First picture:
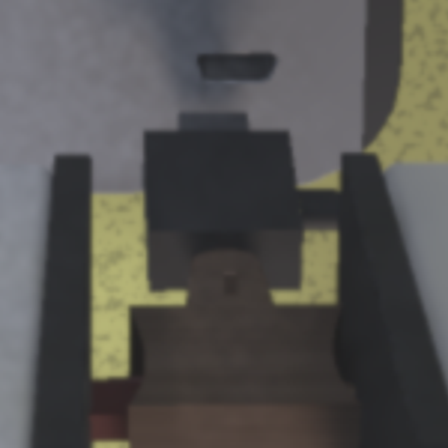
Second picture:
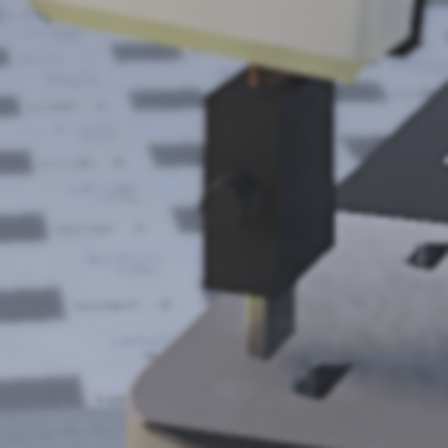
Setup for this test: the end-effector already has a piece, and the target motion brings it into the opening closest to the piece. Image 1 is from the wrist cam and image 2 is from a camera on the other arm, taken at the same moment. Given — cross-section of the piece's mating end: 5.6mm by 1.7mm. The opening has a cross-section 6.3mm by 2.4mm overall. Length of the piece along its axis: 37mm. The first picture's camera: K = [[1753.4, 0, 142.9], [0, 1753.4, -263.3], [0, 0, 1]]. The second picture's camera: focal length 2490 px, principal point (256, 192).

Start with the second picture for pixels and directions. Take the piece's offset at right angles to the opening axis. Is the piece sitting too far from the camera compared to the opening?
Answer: Yes

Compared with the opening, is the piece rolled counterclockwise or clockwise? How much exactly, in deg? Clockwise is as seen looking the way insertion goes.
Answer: clockwise, 1.2 deg
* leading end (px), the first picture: (212, 120)
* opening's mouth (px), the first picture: (236, 68)
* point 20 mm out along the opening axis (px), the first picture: (255, 218)
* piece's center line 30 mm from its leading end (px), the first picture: (236, 377)
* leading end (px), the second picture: (269, 345)
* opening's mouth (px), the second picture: (320, 378)
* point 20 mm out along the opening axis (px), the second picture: (324, 77)
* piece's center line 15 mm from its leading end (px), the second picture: (271, 124)
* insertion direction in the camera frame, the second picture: [0.00, 0.95, 0.32]
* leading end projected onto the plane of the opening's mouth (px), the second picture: (269, 358)
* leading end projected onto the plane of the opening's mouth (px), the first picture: (211, 114)

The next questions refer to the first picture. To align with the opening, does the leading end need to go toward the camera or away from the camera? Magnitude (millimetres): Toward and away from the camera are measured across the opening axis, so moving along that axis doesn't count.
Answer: toward, 4 mm
